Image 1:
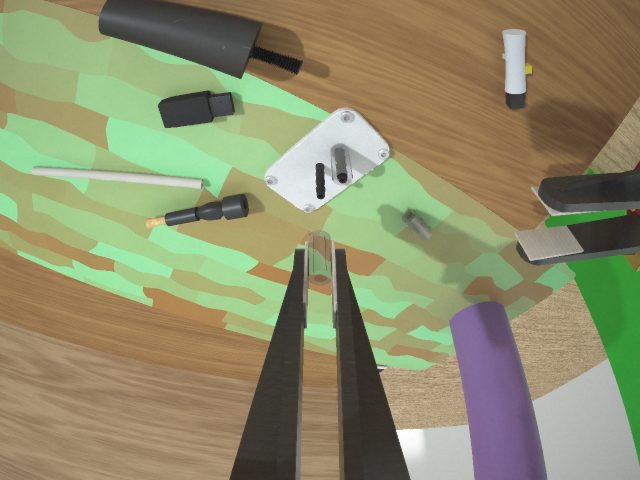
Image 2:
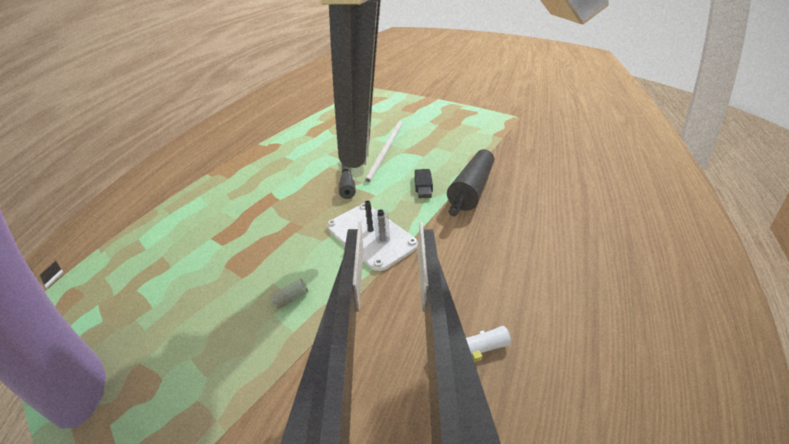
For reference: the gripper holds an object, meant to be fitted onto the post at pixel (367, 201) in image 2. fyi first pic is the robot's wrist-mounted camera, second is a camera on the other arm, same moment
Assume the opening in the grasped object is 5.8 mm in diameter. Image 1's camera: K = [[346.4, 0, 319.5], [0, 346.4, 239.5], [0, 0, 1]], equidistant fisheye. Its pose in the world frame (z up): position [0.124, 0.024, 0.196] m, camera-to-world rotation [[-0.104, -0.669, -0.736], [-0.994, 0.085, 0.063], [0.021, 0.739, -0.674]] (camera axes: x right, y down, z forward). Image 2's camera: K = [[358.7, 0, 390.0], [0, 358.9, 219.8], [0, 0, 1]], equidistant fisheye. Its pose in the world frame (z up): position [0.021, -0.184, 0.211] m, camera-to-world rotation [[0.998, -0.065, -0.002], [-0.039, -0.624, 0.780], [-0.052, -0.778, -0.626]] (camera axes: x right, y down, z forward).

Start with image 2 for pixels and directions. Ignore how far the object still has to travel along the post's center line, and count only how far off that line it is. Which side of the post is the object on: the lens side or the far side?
the far side
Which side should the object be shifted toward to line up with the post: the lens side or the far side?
the lens side
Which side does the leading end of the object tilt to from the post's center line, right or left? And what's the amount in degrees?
0.0°
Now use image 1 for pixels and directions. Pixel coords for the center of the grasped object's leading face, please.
[319, 237]
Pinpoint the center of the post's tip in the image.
[320, 196]
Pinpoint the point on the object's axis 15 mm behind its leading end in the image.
[319, 261]
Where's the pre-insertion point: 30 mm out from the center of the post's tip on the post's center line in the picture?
[322, 237]
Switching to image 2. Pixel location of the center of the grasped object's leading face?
[356, 173]
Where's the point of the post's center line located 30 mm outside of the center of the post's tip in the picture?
[363, 167]
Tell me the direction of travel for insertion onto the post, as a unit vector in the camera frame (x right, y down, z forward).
[0.05, 0.78, 0.63]
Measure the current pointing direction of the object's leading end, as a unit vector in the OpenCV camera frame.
[0.05, 0.78, 0.63]
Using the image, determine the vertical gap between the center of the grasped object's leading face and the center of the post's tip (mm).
24.3
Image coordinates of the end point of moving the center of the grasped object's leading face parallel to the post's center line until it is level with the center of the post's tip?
[360, 200]
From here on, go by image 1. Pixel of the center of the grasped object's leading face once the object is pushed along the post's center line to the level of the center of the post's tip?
[318, 204]
